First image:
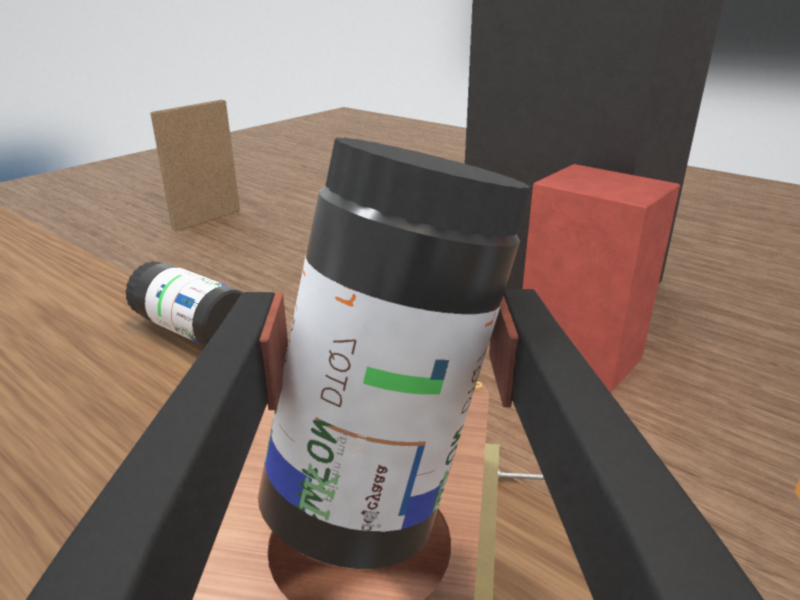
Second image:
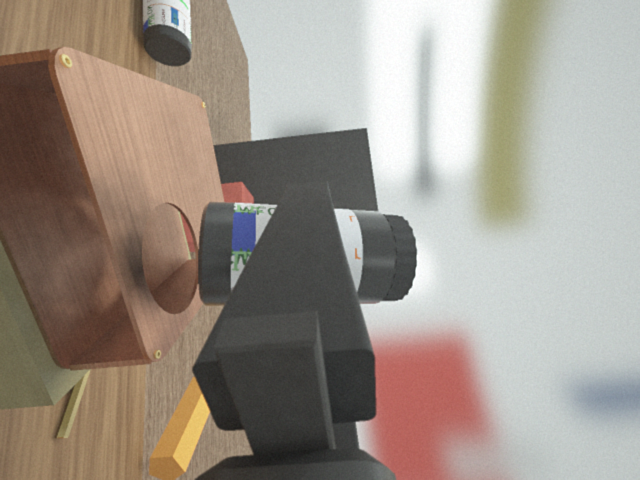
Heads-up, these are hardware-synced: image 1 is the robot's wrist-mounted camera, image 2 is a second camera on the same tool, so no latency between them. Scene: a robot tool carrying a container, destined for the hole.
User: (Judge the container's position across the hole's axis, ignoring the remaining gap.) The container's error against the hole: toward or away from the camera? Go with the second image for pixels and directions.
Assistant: Toward

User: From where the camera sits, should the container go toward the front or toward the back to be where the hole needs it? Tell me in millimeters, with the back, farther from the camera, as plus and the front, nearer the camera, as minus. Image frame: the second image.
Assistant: +6.3 mm

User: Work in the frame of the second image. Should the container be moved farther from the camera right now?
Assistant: Yes

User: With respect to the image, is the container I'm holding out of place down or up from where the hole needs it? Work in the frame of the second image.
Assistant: up

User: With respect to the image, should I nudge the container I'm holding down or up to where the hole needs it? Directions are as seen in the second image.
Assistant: down

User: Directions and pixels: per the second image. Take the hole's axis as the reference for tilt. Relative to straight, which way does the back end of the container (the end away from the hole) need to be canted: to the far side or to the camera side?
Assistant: Camera side

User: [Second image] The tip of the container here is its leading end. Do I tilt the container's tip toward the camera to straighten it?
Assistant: No.

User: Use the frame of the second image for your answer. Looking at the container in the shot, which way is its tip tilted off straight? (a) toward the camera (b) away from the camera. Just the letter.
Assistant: a

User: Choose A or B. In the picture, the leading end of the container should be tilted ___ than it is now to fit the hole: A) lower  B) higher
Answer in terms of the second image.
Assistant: A

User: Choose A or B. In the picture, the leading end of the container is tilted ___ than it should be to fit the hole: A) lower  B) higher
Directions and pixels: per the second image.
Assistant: B
